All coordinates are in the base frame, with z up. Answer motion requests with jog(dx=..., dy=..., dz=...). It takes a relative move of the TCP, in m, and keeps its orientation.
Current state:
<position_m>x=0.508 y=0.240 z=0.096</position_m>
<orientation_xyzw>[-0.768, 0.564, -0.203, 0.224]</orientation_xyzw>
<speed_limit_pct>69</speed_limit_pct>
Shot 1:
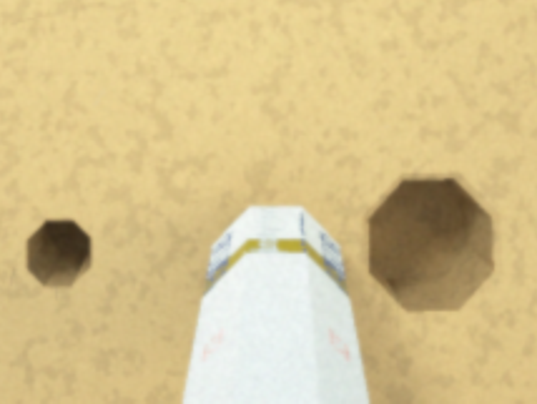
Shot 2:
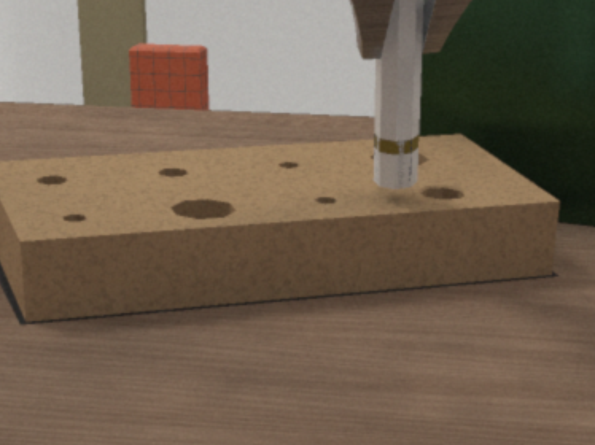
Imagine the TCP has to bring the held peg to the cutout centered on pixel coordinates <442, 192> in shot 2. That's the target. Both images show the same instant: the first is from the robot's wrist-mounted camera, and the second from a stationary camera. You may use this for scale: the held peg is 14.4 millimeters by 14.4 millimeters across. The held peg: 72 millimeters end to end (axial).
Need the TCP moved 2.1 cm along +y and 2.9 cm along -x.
jog(dx=-0.029, dy=0.021, dz=0.000)
